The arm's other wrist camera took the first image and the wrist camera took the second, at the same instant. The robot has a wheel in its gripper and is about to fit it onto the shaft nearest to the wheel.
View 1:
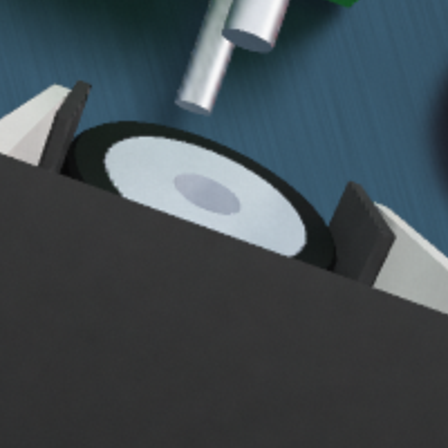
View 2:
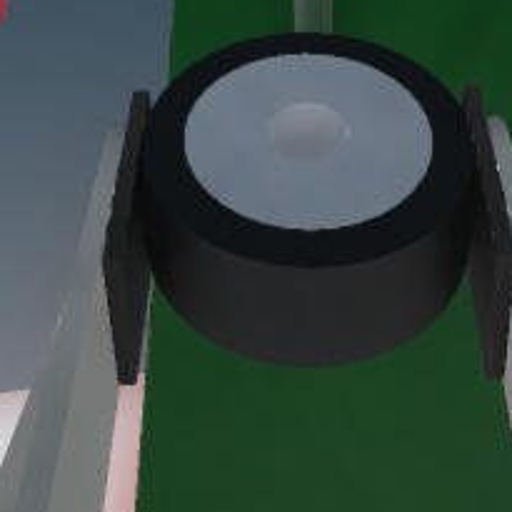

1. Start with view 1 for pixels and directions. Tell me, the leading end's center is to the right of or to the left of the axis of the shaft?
right

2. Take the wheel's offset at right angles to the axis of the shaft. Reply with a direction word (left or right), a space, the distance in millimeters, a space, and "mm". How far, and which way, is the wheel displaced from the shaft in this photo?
right 1.8 mm

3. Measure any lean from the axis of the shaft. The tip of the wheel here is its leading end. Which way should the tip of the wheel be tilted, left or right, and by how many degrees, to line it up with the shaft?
Left, 5 degrees

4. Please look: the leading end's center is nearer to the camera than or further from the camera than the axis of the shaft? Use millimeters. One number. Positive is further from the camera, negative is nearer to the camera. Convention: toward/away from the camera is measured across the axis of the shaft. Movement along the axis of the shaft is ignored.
1.2

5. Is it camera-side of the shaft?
No.

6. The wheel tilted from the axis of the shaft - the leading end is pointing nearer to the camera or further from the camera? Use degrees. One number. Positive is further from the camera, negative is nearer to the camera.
-33

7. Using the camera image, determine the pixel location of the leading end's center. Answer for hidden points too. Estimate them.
x=207, y=193

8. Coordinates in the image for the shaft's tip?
x=246, y=40

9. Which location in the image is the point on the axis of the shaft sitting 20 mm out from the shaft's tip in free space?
x=201, y=172

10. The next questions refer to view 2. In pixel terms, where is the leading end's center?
x=306, y=223

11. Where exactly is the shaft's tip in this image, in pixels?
x=321, y=274

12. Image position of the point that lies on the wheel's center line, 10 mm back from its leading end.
x=307, y=155

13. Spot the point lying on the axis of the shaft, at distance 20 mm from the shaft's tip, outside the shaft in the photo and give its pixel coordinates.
x=322, y=237

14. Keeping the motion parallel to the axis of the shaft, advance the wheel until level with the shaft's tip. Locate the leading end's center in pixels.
x=307, y=266

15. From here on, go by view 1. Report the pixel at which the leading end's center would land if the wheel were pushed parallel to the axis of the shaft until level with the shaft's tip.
x=258, y=47

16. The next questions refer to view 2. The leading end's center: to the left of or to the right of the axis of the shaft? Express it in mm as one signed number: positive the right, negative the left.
-2.0

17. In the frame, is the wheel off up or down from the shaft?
up

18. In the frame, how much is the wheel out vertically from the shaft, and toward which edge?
1.0 mm, toward the top edge
